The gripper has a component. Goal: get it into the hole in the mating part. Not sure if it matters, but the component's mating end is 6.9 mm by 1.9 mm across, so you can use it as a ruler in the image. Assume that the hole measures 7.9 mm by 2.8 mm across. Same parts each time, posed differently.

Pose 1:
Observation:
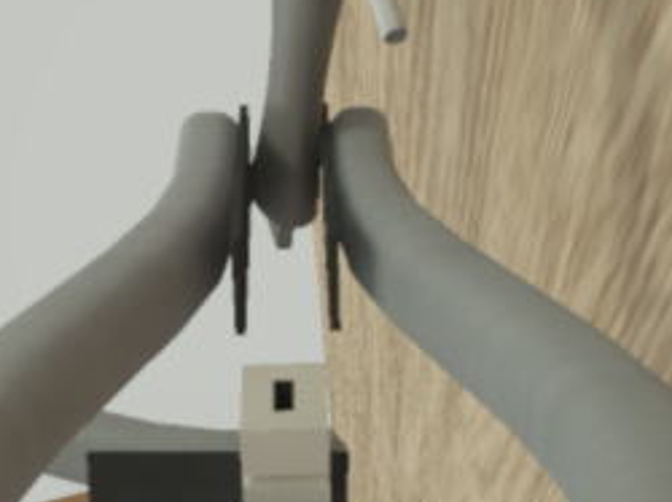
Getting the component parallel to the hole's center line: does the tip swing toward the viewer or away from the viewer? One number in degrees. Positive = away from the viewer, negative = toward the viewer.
-9
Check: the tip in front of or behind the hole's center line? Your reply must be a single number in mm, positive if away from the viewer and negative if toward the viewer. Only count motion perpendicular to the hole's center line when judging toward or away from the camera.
-5.2

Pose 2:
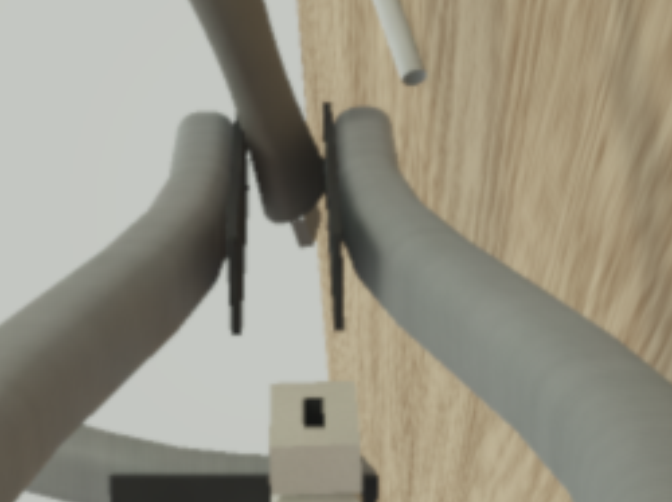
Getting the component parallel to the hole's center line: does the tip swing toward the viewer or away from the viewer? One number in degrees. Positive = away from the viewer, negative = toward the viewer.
-6
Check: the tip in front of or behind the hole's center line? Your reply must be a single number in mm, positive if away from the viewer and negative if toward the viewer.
-1.9

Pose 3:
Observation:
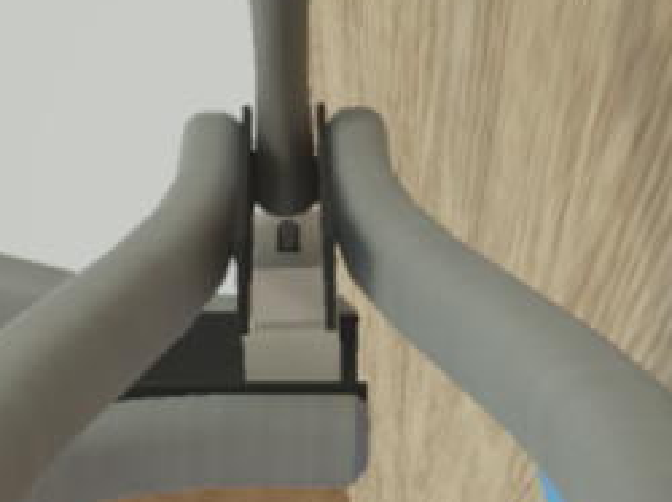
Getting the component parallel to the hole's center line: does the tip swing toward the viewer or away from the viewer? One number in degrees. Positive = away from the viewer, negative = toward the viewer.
0
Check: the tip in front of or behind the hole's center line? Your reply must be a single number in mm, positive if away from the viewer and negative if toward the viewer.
0.0

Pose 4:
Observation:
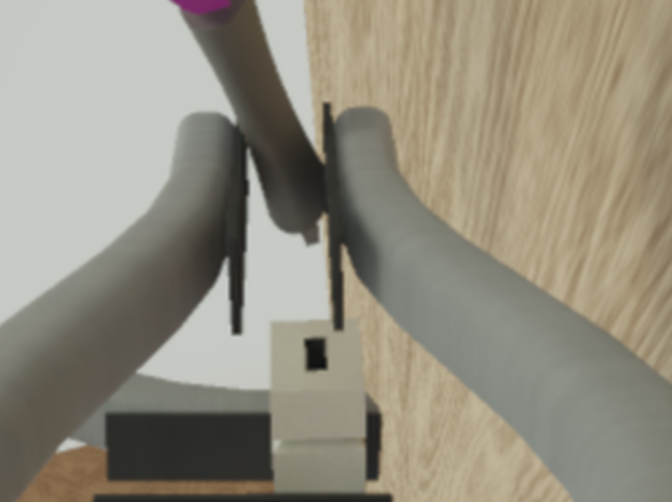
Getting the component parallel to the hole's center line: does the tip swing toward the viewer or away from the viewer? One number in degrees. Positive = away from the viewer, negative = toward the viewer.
-15
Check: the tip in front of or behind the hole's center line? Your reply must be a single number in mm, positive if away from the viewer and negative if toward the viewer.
5.6

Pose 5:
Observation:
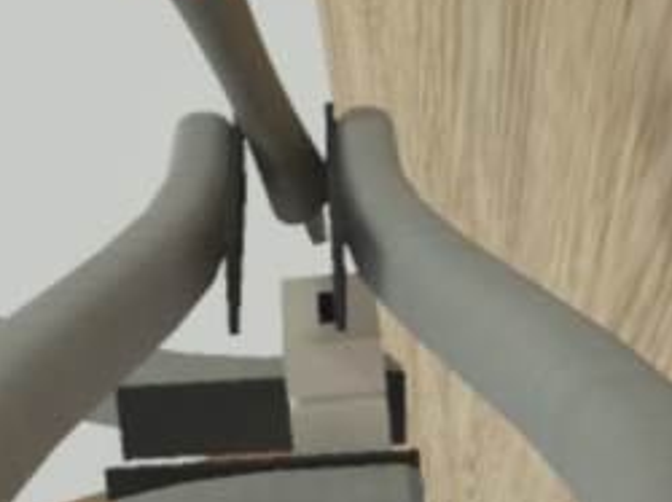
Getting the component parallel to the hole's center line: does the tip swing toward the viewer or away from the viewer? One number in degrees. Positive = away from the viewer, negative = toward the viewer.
-6
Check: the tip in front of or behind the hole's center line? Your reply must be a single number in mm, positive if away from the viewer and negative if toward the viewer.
9.2

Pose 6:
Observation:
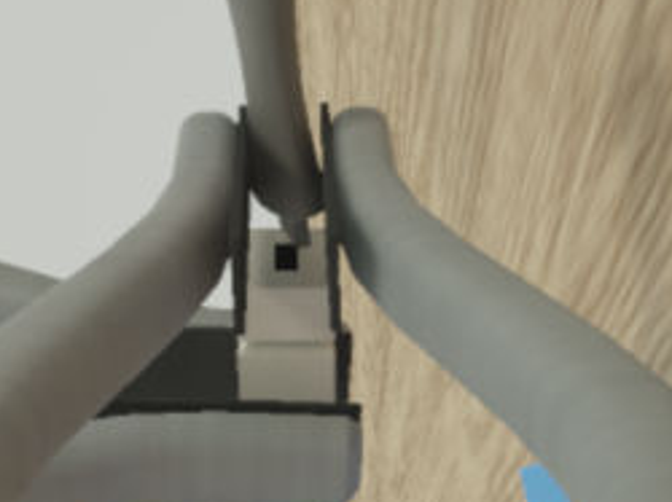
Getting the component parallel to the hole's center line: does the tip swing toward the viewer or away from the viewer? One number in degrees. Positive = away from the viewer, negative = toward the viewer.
-4
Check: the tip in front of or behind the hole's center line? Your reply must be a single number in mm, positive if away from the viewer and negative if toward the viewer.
2.9

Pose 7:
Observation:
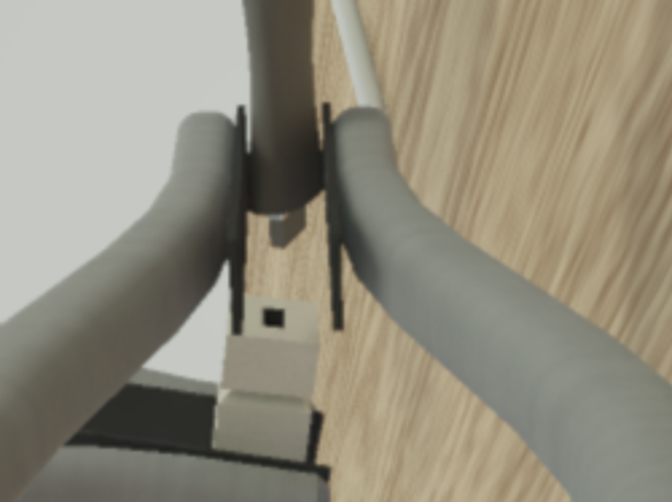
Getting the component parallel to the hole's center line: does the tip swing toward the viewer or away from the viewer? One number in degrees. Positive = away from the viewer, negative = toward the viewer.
-10
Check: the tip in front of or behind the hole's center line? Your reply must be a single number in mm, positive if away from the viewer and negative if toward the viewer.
-4.2

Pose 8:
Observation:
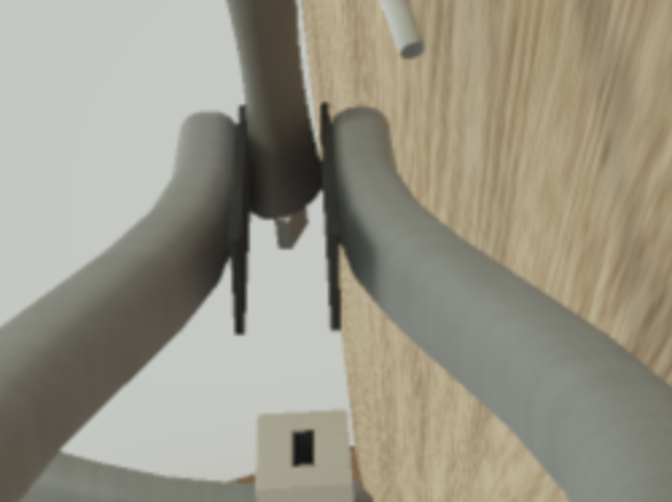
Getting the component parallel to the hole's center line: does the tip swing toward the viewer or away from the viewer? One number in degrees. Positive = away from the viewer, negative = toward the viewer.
-1
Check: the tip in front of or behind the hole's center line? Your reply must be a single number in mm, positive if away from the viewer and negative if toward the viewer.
10.5
